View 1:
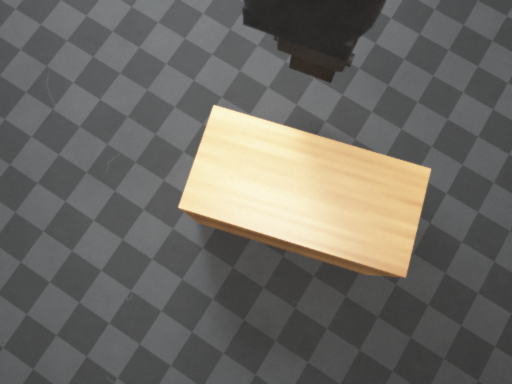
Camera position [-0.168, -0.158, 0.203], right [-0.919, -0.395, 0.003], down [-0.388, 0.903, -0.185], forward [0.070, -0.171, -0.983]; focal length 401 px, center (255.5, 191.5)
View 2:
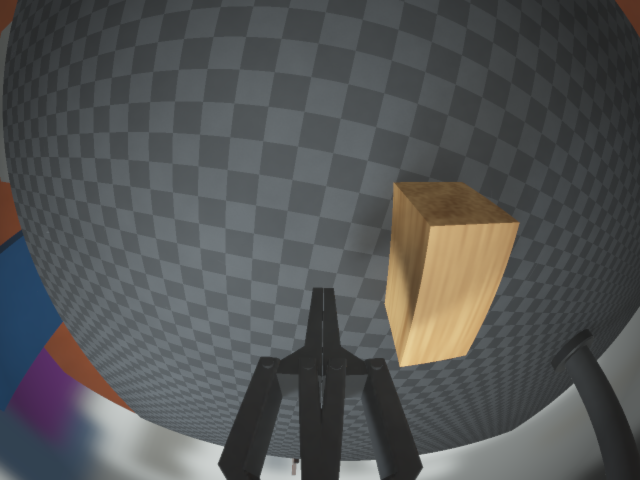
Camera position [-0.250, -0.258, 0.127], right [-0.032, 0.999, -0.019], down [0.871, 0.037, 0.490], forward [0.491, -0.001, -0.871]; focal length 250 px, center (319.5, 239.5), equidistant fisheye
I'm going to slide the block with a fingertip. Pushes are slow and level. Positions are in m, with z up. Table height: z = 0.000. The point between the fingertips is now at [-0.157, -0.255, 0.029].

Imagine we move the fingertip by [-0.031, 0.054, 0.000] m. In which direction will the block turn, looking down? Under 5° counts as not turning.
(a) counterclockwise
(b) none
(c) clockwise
c
